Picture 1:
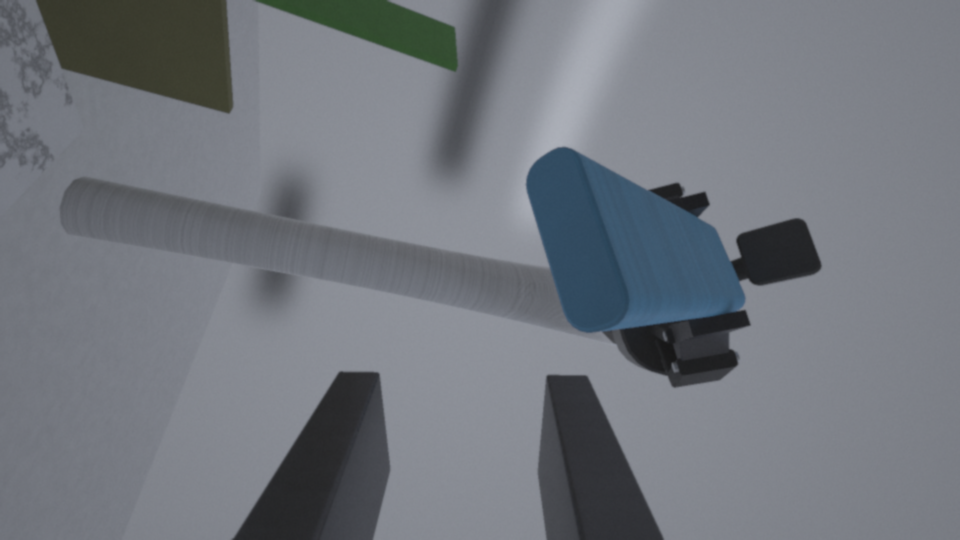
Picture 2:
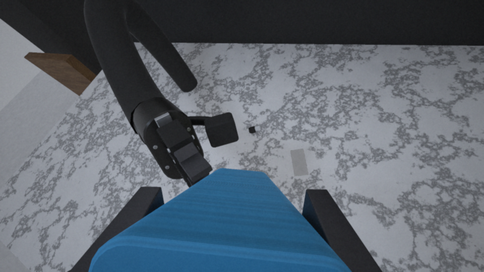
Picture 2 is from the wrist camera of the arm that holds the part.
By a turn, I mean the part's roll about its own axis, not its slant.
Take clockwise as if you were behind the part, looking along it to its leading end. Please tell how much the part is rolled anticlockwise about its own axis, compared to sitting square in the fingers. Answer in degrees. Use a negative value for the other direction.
-4

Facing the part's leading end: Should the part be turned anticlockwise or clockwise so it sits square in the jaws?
clockwise

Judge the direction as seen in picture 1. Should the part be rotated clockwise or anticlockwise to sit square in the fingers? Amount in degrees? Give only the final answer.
clockwise, 4 degrees
